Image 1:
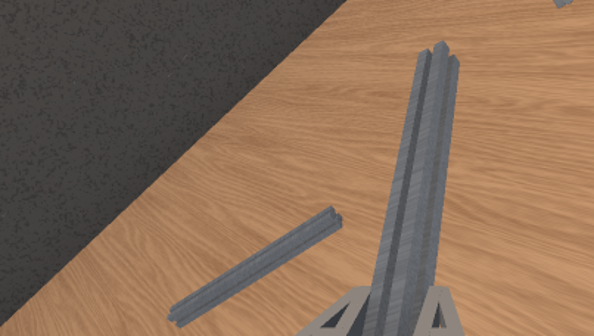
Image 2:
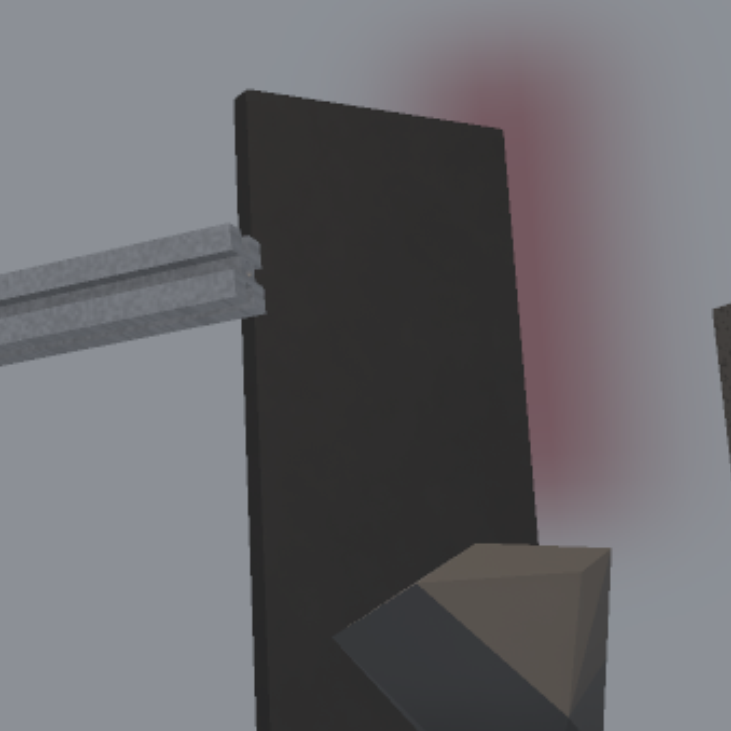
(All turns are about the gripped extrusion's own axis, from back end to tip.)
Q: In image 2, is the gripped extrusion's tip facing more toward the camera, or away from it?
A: toward

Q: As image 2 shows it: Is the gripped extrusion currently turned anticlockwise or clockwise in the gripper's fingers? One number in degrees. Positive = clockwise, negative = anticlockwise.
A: 30

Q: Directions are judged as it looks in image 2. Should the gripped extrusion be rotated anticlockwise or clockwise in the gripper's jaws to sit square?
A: anticlockwise
